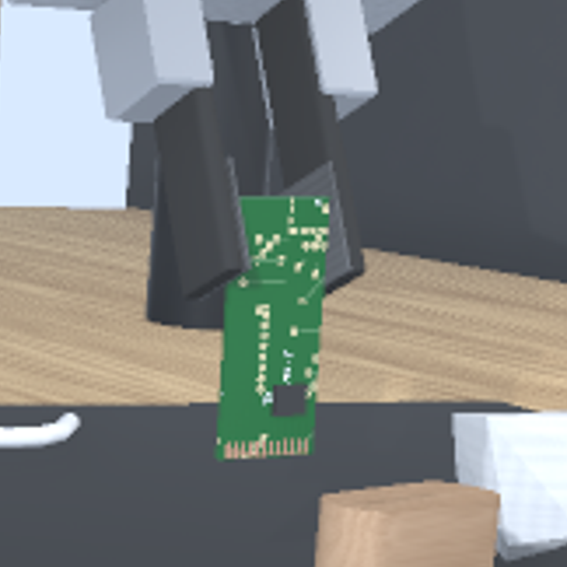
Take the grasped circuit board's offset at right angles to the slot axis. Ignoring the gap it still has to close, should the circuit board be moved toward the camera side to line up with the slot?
Yes
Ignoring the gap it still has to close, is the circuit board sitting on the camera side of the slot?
No
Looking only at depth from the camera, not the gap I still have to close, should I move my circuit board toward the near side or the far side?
Toward the near side.
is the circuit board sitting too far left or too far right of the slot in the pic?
too far left
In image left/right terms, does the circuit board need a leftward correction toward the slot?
No
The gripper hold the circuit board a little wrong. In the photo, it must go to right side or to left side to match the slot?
Right side
